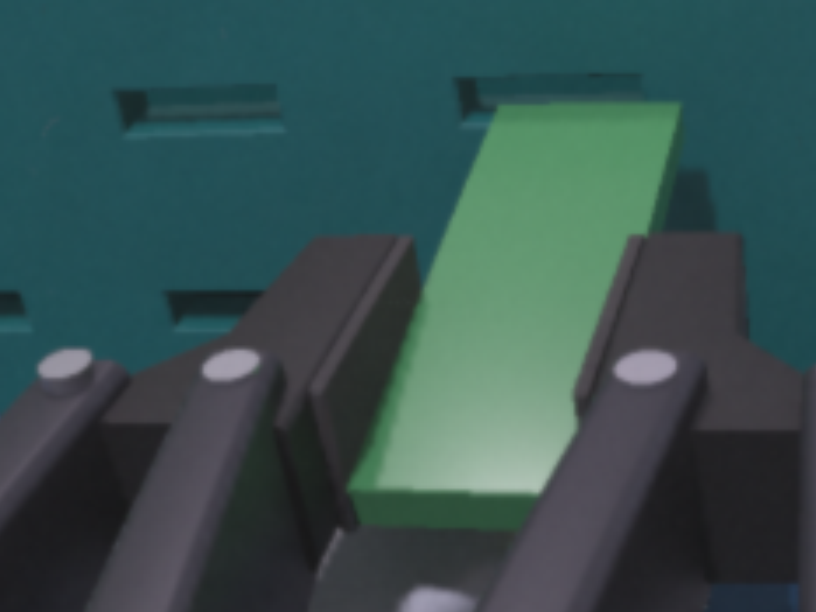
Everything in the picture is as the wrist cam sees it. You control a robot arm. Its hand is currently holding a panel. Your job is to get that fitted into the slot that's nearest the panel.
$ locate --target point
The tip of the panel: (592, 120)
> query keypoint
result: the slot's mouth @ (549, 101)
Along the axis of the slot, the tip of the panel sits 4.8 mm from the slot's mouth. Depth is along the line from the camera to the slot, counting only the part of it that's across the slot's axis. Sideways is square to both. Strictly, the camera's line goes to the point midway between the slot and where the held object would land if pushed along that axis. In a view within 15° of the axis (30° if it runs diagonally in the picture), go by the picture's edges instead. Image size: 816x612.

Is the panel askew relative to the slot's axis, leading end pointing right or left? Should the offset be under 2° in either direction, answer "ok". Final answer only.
left
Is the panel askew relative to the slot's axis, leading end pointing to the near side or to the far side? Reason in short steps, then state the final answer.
Leading end at (592, 120)
50 mm back along its center line: (486, 447)
If it were straight, that would be at (480, 392)
The difference has a component of 51.4 px to the far side
At about 9.44 px/mm, that's 51.4 / 9.44 = 5.4 mm
Its tail end leans asin(5.4 / 50) = 6° that way, so its leading end points to the near side
=> near side
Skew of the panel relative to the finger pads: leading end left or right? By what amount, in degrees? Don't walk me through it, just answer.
right, 1°
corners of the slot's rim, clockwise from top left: (455, 80), (639, 77), (643, 121), (461, 124)
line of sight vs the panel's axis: 35°
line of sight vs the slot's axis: 28°
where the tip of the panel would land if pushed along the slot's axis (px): (600, 100)
